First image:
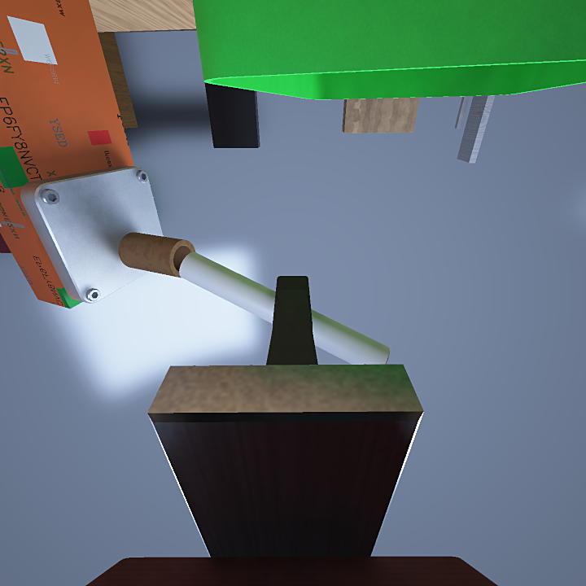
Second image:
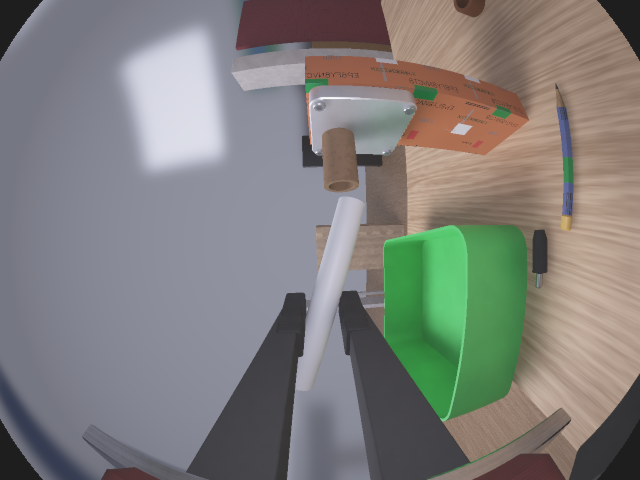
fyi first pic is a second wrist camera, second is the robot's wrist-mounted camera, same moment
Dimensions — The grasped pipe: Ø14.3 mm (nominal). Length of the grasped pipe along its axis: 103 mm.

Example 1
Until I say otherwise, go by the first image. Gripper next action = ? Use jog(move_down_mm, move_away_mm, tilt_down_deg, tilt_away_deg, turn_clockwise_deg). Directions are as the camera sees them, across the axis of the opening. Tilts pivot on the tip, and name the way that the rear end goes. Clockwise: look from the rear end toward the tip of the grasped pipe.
jog(-2.6, 11.6, -15, -9, 0)
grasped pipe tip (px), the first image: [188, 265]
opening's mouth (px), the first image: [183, 259]
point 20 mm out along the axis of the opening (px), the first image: [214, 264]
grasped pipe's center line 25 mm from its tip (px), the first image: [232, 286]
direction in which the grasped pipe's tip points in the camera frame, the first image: [-0.89, -0.43, 0.14]
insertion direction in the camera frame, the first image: [-0.93, -0.18, 0.31]
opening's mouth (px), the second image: [341, 186]
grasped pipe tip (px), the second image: [351, 202]
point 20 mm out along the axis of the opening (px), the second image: [343, 219]
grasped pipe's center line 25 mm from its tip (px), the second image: [340, 247]
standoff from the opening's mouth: 13.3 mm
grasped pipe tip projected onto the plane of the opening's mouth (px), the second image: [350, 179]
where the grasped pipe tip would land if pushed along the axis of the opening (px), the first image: [167, 261]
